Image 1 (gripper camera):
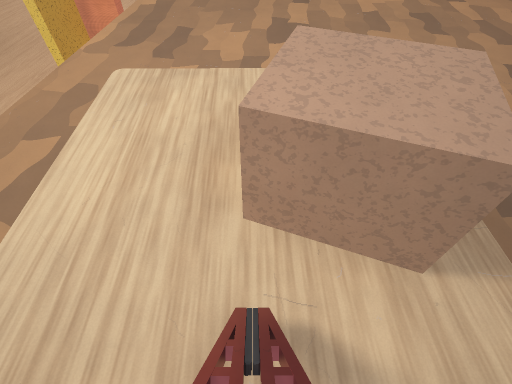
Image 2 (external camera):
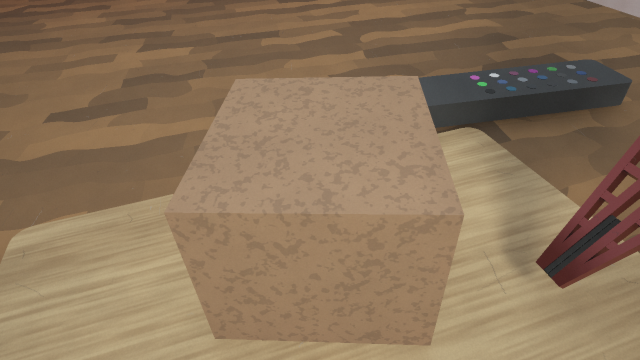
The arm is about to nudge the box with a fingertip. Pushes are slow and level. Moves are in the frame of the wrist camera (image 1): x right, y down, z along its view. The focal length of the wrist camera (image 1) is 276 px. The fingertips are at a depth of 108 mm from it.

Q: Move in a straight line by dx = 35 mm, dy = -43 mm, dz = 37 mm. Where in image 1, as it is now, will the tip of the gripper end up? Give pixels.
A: (319, 200)

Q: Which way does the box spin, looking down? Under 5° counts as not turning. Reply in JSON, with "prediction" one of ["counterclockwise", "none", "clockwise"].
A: {"prediction": "none"}
